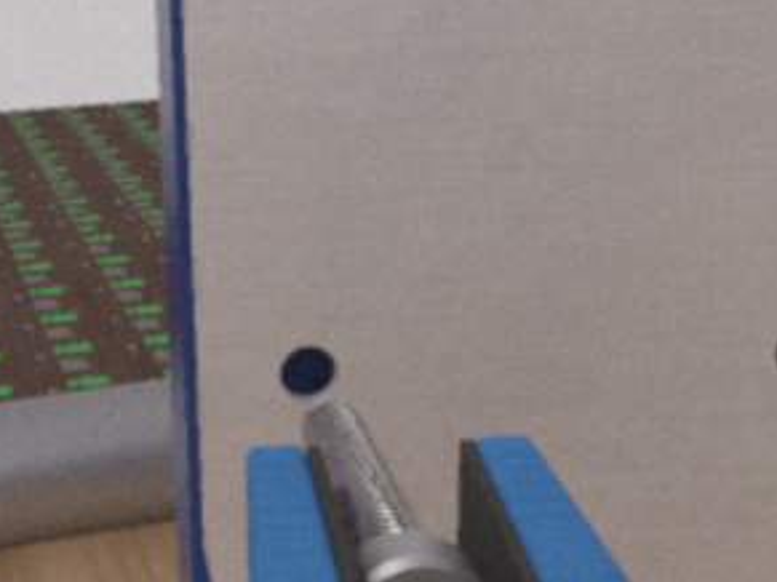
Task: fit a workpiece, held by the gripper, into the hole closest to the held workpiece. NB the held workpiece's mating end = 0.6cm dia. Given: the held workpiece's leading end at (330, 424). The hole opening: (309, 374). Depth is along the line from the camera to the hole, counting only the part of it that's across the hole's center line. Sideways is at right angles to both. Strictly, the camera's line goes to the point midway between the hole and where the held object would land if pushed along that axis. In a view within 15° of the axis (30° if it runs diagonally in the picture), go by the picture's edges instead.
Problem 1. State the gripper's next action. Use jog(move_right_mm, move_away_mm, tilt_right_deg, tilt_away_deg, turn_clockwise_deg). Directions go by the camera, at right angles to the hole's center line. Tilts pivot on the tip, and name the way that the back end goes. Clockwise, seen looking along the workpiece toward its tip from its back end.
jog(0.0, 0.0, 0, 0, 0)
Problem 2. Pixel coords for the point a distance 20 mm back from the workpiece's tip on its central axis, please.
(371, 519)
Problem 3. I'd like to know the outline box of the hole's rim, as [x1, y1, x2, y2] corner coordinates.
[279, 346, 338, 403]
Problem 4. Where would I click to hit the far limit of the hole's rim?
(320, 401)
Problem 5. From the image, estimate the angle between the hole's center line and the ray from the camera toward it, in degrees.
23 degrees
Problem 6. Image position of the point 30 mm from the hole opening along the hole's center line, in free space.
(363, 502)
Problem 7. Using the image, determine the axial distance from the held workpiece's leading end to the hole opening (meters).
0.013 m
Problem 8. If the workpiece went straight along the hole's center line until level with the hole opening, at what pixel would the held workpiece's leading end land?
(309, 374)
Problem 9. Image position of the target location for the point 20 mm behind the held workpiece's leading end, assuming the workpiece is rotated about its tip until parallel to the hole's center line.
(371, 519)
